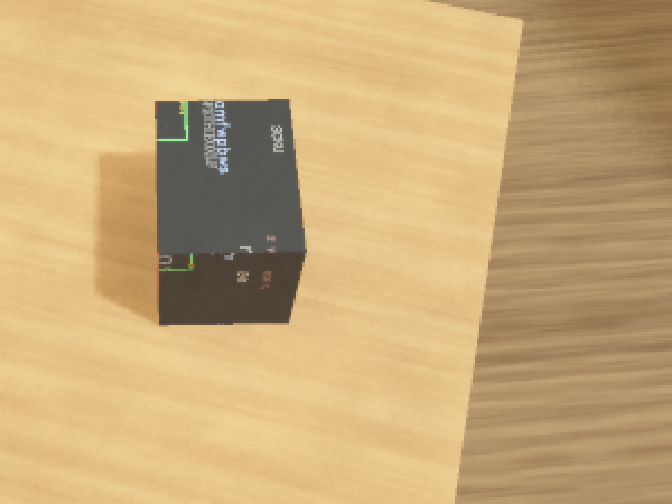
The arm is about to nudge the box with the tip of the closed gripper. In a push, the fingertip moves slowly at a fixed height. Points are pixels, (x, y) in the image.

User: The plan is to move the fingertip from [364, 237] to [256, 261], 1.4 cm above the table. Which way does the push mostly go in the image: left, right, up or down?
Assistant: left

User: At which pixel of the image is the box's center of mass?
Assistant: [223, 213]

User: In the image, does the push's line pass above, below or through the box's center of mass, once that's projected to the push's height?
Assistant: Below it

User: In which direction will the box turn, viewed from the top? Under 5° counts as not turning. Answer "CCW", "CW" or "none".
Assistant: CW
